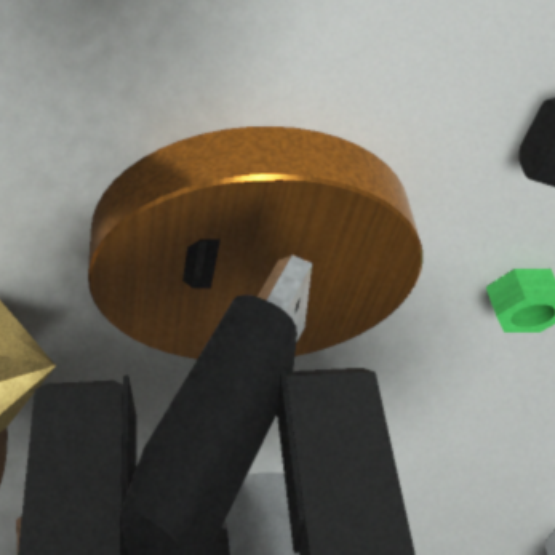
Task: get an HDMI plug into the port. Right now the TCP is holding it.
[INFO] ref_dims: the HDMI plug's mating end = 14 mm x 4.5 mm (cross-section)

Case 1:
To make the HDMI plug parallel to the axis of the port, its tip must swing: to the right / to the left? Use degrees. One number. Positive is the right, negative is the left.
-31

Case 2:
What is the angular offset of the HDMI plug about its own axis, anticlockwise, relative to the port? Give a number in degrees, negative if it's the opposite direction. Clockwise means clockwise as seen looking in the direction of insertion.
7

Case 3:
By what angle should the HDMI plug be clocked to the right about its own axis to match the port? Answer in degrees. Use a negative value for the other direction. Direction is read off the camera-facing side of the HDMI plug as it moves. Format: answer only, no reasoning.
7

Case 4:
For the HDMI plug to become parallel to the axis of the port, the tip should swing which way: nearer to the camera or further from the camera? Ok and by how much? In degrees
Nearer, 7°

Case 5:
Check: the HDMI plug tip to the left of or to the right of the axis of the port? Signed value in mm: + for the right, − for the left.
13.3

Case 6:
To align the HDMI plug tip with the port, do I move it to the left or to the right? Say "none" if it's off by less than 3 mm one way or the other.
Left

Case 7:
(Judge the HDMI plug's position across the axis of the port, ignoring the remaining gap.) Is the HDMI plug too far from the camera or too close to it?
Too close to the camera, by 20.5 mm.

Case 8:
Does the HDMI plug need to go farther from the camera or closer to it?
Farther from the camera, by 20.5 mm.

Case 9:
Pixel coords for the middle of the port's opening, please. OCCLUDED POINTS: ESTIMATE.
(200, 264)

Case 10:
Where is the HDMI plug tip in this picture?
(292, 288)

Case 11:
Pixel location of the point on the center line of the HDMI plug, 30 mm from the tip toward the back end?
(182, 491)

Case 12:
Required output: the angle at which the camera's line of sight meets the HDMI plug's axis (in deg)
56°

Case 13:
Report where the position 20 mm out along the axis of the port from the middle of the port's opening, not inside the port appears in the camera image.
(206, 379)

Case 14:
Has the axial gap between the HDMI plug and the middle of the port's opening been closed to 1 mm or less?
No

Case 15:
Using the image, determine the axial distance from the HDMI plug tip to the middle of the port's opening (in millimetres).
18.4 mm

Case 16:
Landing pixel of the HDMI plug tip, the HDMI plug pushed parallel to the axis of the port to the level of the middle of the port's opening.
(276, 180)

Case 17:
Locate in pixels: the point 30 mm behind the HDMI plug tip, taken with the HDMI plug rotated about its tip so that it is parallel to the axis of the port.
(330, 536)
